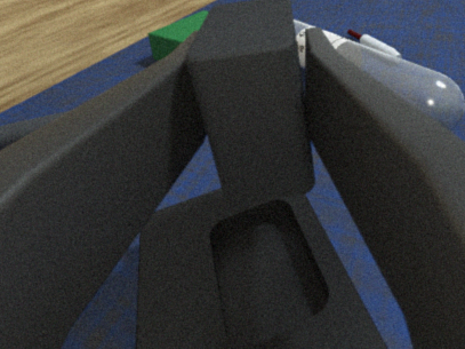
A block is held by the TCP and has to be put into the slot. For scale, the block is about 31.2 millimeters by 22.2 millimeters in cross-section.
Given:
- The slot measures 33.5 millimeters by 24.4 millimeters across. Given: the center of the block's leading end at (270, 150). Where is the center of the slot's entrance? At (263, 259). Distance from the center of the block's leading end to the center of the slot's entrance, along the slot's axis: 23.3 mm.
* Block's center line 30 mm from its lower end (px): (251, 53)
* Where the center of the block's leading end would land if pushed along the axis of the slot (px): (280, 216)
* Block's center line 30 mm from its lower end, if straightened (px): (256, 50)
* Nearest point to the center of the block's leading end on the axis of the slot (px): (251, 188)
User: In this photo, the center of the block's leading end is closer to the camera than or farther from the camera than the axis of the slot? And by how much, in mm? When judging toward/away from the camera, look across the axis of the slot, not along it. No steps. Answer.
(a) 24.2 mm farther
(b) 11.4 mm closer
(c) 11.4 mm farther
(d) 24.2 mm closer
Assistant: c
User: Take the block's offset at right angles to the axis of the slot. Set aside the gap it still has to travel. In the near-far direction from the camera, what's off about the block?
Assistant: It's too far from the camera.
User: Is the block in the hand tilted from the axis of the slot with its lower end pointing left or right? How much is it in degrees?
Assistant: Right, 3°
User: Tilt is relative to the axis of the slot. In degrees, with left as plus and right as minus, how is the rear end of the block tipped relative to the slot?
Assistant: +3°
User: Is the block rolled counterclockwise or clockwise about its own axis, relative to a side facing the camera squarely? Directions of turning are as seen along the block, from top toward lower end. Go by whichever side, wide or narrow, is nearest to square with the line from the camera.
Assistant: Clockwise
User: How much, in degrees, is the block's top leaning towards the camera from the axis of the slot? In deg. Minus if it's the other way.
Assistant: 2
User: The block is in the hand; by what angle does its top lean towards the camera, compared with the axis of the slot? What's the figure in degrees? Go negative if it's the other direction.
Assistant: 2
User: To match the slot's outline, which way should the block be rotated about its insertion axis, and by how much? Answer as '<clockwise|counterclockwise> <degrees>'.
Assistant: counterclockwise 20
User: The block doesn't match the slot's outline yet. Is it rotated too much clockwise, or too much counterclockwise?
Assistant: It's rotated too much clockwise.
